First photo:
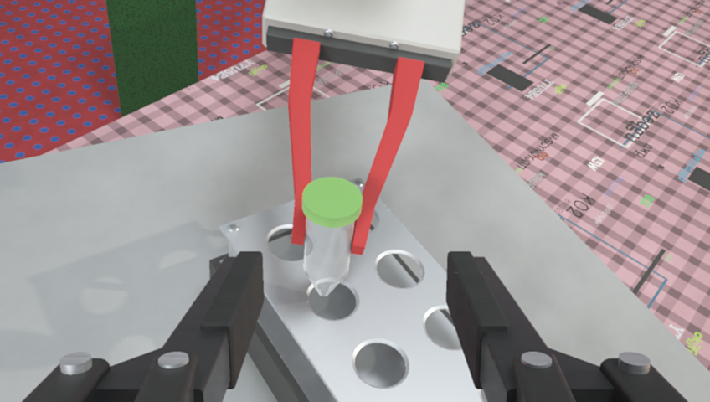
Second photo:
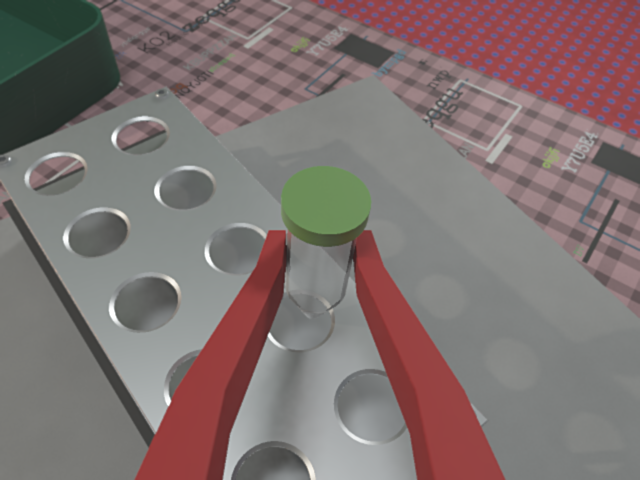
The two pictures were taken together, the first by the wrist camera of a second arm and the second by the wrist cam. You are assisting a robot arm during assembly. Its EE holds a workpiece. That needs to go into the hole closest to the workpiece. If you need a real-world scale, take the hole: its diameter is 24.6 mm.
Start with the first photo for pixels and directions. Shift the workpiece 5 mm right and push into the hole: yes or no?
No. Swing the workpiece's top 2.4 deg right, pivoting on its tip. Then make that move, and slide it straight in.
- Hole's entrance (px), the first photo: (332, 298)
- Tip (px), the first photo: (323, 292)
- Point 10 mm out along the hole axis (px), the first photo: (334, 286)
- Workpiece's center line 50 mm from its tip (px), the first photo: (330, 222)
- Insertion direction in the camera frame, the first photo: [-0.13, 0.72, 0.69]
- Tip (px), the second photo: (312, 312)
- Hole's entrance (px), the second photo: (299, 319)
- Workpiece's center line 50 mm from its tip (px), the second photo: (322, 231)
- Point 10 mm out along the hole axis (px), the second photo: (299, 306)
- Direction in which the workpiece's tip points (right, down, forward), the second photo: [-0.07, 0.60, 0.80]
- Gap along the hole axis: 5 mm
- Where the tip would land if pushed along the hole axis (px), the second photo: (312, 319)
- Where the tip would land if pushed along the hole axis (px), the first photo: (322, 298)

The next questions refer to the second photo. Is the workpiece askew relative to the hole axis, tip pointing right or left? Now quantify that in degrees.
Left, 2.3 deg
